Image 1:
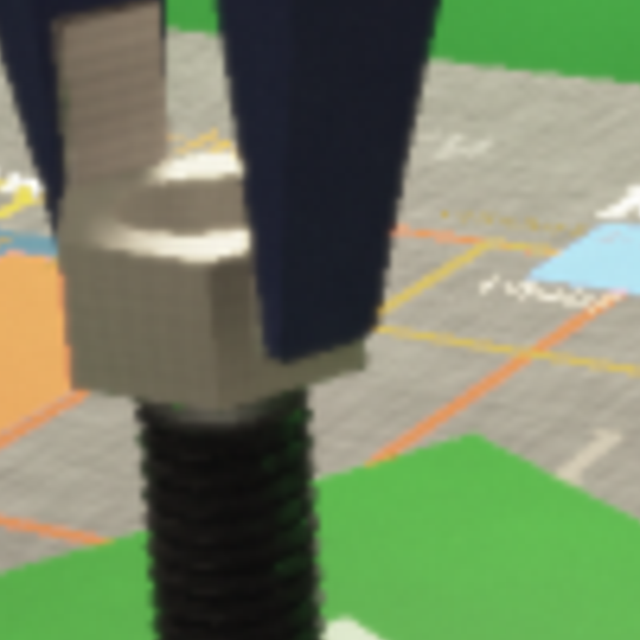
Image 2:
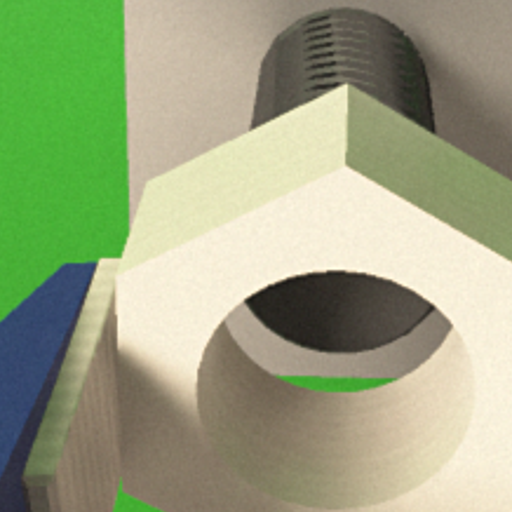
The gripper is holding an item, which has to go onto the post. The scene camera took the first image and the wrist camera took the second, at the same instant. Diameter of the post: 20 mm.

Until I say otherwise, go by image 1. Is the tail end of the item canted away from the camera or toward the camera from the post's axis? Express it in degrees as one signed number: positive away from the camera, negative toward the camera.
0
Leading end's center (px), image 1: [219, 350]
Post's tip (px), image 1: [222, 391]
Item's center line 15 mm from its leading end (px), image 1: [209, 221]
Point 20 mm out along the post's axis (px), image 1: [209, 220]
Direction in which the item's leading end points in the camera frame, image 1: [0.06, 0.95, 0.31]
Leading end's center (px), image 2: [340, 287]
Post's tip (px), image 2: [340, 262]
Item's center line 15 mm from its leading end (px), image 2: [336, 380]
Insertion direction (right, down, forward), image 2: [-0.04, -0.42, 0.91]
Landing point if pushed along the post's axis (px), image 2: [340, 262]
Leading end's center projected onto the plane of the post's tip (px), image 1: [222, 391]
